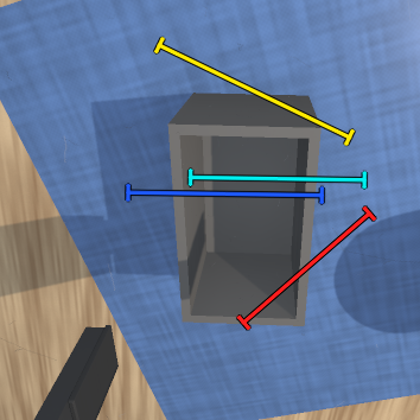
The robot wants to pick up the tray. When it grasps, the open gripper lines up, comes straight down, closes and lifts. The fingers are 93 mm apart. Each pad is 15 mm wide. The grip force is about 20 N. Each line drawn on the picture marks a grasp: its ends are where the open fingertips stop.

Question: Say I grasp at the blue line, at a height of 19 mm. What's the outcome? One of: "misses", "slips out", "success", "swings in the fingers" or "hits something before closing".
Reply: success
